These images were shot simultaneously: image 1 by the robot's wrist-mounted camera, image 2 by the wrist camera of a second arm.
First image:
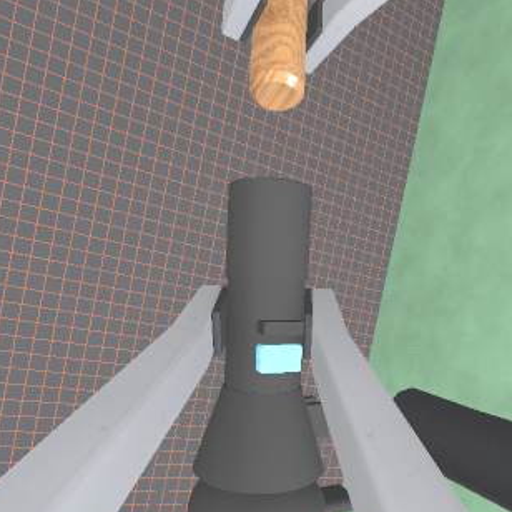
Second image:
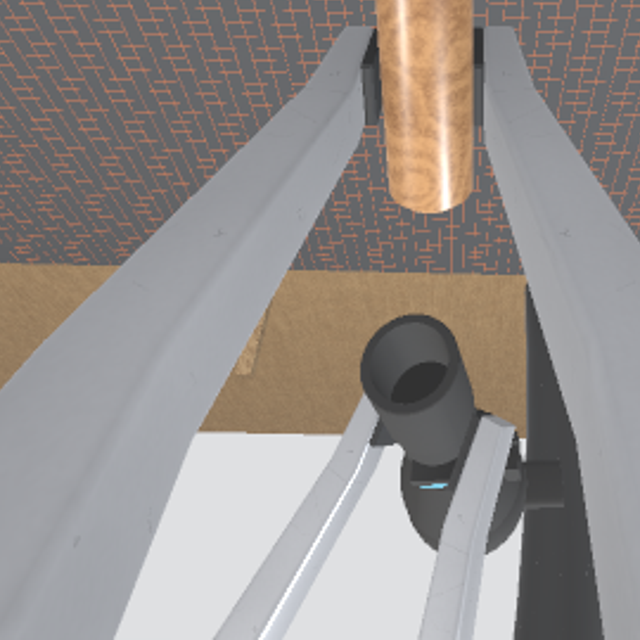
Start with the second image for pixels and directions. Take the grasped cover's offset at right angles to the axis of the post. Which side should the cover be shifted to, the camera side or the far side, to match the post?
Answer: The far side, 9 mm.

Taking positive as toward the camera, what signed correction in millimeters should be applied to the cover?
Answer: -9 mm

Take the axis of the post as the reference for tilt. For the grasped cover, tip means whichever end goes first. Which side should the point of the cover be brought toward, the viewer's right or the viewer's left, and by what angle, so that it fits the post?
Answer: The viewer's right, 9°

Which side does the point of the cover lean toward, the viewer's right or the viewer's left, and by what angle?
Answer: The viewer's left, 9°

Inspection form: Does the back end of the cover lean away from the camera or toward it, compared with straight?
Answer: The back end leans 15° away from the camera.

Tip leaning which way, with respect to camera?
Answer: Toward the camera.
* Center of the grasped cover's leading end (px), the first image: [270, 187]
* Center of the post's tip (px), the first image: [276, 96]
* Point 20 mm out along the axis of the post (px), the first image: [273, 158]
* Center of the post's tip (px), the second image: [431, 193]
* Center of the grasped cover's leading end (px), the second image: [409, 361]
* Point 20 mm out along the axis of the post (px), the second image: [434, 270]
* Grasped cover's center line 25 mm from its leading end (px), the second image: [430, 407]
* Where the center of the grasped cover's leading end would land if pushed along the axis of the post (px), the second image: [400, 227]
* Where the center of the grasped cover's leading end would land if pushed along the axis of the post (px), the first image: [276, 67]
